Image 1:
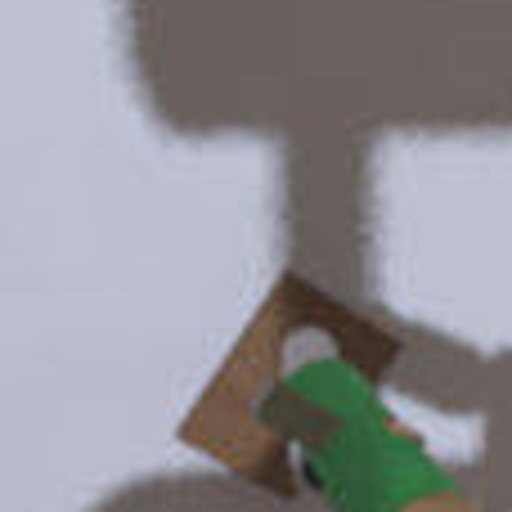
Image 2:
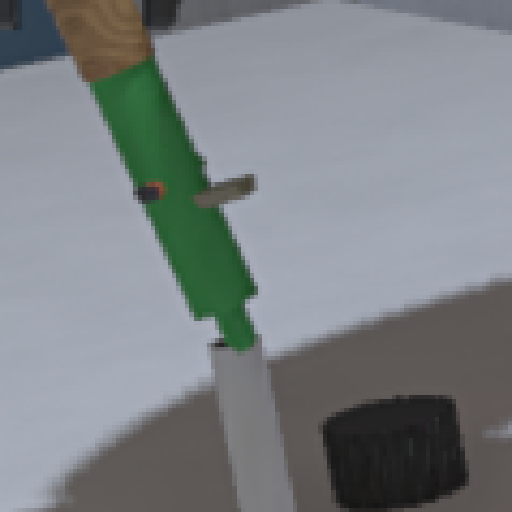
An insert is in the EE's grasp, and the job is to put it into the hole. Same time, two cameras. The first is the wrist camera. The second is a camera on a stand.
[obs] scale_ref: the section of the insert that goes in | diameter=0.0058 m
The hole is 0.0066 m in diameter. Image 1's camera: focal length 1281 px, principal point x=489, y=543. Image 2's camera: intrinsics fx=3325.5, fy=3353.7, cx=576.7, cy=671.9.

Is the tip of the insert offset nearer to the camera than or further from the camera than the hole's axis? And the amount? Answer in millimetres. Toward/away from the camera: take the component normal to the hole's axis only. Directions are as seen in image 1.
Nearer, 15.1 mm

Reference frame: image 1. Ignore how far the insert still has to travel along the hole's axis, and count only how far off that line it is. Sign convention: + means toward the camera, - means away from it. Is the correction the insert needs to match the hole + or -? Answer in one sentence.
The correction is -.

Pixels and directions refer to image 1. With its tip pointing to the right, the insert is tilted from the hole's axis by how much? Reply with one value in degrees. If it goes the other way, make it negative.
-13
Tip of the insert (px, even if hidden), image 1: x=305, y=379
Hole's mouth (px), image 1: x=326, y=470
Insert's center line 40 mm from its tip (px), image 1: x=400, y=501
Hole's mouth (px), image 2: x=234, y=341
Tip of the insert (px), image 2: x=245, y=349
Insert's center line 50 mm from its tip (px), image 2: x=124, y=78
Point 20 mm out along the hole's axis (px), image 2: x=212, y=229
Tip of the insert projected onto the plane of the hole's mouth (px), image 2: x=247, y=357
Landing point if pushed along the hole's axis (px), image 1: x=305, y=375
